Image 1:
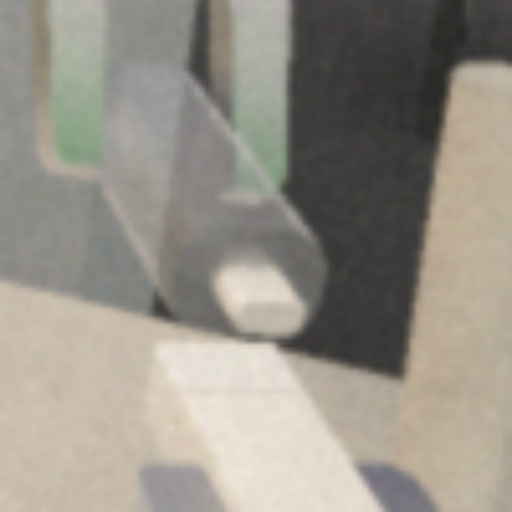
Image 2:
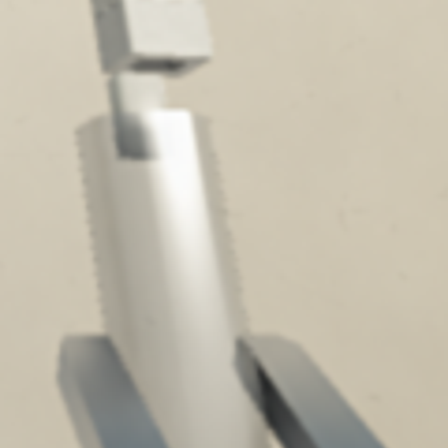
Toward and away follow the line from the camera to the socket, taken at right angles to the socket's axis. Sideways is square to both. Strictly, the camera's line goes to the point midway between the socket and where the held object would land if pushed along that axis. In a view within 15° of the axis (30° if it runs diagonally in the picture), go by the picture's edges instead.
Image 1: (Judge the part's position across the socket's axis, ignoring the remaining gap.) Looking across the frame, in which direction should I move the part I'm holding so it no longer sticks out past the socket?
To the left.

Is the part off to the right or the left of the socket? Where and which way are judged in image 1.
It's off to the right.

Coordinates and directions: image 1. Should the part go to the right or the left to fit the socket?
It should go to the left.
